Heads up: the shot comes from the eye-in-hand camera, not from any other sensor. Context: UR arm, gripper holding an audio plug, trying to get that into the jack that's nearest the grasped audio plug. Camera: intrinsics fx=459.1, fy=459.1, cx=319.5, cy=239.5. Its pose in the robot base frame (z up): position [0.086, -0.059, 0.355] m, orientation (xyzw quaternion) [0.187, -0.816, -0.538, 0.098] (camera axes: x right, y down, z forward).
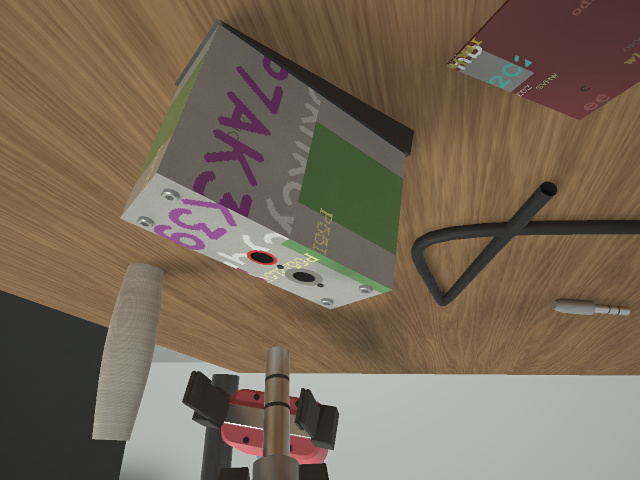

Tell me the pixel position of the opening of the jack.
(303, 277)
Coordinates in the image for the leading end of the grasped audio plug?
(277, 350)
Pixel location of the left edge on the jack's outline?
(292, 274)
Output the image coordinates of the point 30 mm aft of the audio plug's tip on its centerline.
(276, 464)
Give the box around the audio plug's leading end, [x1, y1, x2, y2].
[269, 345, 285, 354]
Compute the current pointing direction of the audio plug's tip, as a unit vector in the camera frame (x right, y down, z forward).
[-0.05, -0.69, 0.72]
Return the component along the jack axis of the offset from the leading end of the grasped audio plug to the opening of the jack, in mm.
22.2 mm
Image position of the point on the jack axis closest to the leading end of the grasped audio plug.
(289, 351)
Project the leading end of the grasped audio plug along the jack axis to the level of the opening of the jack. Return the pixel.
(293, 276)
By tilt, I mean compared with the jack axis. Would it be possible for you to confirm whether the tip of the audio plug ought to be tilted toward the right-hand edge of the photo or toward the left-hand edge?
It ought to be tilted toward the right-hand edge.
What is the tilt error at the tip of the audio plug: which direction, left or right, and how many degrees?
Left, 10°
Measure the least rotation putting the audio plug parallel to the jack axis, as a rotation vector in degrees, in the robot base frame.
[-21, 4, 3]
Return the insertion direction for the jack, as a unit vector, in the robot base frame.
[-0.15, 0.03, -0.99]
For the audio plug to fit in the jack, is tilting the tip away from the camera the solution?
No
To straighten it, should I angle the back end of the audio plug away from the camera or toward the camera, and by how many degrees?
Away from the camera, 19 degrees
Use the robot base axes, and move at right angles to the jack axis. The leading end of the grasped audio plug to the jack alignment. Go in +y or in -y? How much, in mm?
-y, 2.3 mm
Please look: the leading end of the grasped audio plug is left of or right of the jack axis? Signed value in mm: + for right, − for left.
-3.1
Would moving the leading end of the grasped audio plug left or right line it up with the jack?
Right
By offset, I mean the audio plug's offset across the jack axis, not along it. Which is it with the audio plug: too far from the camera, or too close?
Too far from the camera, 1.5 mm.
